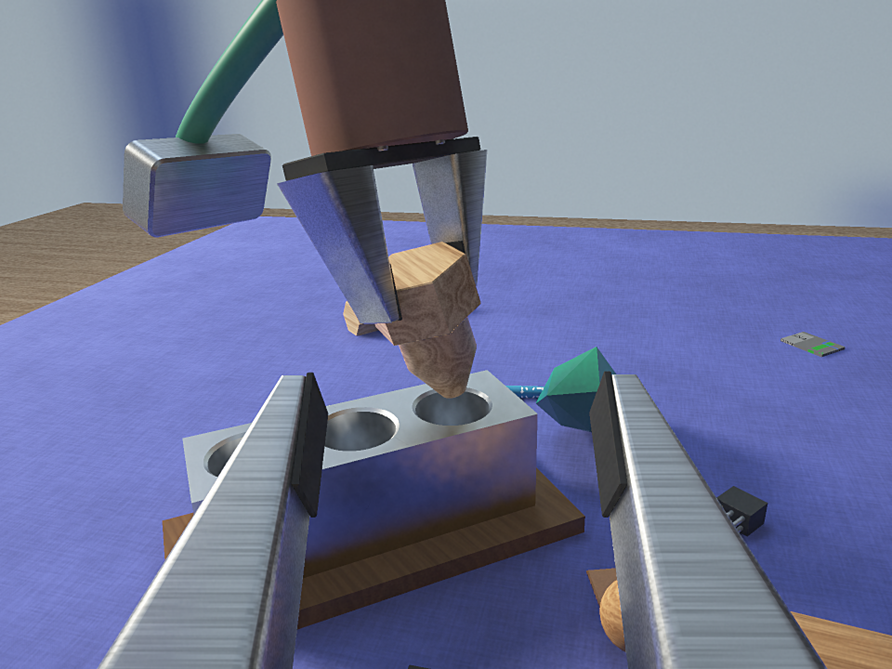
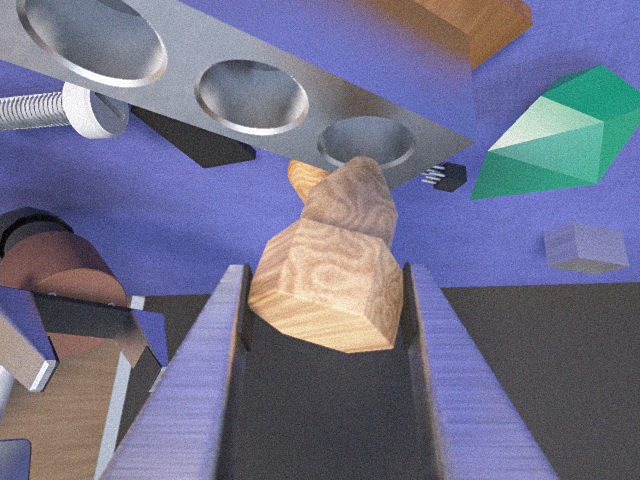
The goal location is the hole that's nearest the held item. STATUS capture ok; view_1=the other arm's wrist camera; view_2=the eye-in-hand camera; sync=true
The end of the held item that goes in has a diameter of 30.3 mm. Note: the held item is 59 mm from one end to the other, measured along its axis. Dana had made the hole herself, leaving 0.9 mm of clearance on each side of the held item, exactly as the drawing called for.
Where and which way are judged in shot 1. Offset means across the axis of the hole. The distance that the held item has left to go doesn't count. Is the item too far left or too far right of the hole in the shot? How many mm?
Right, 1 mm

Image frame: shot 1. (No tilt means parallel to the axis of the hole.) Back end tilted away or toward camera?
toward

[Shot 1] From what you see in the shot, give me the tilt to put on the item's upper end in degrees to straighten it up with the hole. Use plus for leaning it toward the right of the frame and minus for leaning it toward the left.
15°

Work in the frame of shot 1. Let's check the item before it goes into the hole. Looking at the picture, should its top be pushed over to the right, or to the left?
Right

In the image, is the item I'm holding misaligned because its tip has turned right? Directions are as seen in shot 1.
Yes

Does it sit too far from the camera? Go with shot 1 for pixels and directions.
No.

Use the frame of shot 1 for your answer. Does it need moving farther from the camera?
Yes.

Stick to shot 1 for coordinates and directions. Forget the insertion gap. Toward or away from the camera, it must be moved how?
Away from the camera
